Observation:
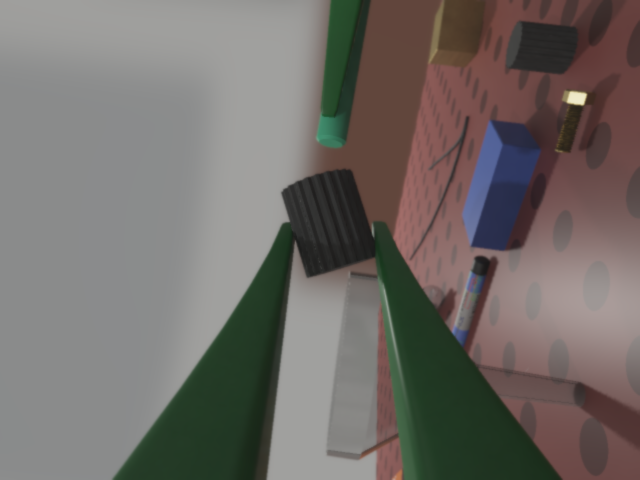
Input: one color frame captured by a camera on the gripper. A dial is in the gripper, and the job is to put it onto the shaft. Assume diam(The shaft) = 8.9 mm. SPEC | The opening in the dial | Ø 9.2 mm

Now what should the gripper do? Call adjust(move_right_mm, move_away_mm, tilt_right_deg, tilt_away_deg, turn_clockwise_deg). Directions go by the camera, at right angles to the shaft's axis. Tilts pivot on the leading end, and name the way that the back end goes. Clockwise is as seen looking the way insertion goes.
adjust(1.9, 16.0, -27, 0, 0)
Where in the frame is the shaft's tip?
(330, 143)
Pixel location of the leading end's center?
(316, 182)
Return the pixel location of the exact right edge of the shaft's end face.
(342, 145)
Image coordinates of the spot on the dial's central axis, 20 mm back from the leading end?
(339, 256)
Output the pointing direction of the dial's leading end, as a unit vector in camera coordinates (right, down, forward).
[-0.29, -0.95, 0.10]
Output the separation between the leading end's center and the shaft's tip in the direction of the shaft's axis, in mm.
16 mm
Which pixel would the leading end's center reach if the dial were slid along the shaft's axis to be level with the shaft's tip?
(327, 122)
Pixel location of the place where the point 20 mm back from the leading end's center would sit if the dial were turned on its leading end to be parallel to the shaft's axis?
(302, 258)
